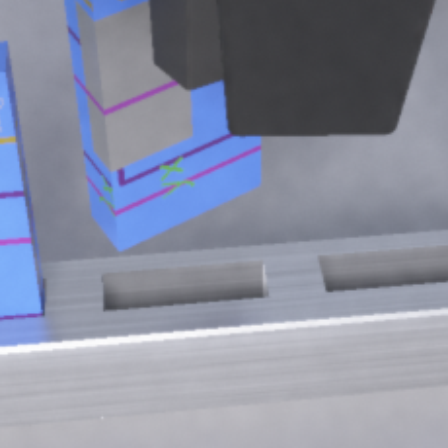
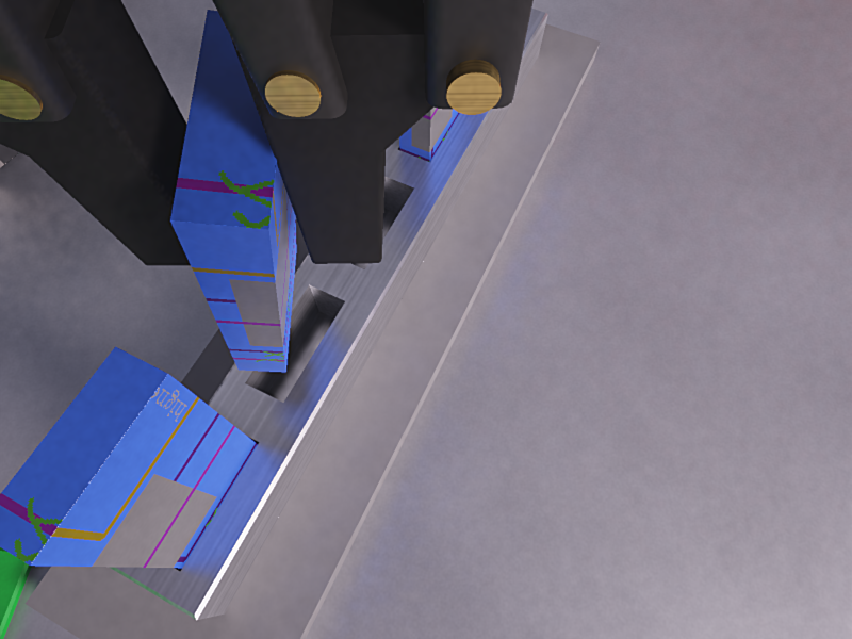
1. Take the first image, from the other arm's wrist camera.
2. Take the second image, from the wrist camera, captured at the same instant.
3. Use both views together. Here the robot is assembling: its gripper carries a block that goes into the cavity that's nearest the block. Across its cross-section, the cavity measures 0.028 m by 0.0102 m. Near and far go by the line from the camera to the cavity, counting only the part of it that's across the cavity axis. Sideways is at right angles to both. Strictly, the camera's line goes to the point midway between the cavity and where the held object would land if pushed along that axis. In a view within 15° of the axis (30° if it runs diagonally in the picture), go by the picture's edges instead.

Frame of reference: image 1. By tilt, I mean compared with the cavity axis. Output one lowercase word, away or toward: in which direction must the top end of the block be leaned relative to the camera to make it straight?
away
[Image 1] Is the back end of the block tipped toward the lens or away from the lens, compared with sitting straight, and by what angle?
Toward the lens, 12°
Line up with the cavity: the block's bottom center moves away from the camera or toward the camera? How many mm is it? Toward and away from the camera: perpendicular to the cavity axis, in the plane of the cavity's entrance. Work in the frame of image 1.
Toward, 3.0 mm
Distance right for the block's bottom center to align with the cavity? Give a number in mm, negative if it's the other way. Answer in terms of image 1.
0.4
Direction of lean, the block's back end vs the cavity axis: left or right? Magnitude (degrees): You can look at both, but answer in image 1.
0°
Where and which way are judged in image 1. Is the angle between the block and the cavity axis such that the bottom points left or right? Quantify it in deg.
0°
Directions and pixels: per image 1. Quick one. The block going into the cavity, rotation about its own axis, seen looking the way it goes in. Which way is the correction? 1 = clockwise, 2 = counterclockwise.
1
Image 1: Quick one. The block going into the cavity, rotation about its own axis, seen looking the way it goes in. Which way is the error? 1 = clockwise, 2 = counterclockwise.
2
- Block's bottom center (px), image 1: [177, 200]
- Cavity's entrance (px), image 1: [185, 285]
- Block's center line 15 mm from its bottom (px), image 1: [173, 136]
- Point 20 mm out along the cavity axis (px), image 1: [178, 189]
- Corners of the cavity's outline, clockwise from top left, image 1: [102, 273], [262, 260], [269, 297], [103, 311]
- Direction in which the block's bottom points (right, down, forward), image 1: [-0.03, 0.65, 0.76]
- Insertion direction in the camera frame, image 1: [0.00, 0.79, 0.61]
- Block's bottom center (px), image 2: [268, 307]
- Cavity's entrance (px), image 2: [297, 340]
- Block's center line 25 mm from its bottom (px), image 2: [260, 257]
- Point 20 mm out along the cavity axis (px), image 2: [277, 303]
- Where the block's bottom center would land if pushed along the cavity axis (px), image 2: [285, 336]
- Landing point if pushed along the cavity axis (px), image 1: [182, 274]
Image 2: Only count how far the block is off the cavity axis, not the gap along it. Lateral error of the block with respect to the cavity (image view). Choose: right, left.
Left
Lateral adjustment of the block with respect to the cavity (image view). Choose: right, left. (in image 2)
Right
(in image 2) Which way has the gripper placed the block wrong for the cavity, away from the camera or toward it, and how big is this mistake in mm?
Away from the camera, 2.4 mm.
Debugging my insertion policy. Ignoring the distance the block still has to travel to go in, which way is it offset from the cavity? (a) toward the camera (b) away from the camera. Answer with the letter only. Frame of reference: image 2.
b
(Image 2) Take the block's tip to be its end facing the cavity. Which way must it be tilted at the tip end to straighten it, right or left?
right
